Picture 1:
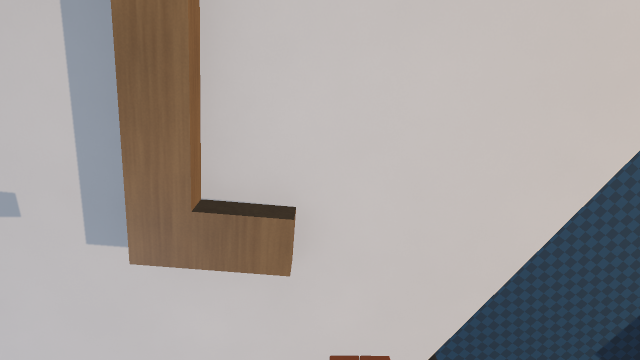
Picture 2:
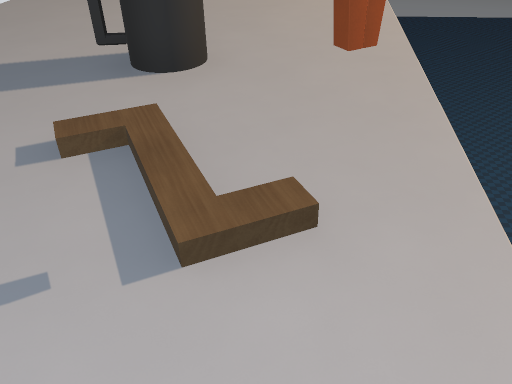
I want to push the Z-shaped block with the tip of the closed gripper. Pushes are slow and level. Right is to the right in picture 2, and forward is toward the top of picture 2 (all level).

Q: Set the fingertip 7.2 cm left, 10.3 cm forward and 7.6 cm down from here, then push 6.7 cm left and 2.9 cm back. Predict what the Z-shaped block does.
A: It slides, and turns counterclockwise by about 20° (seen from above).
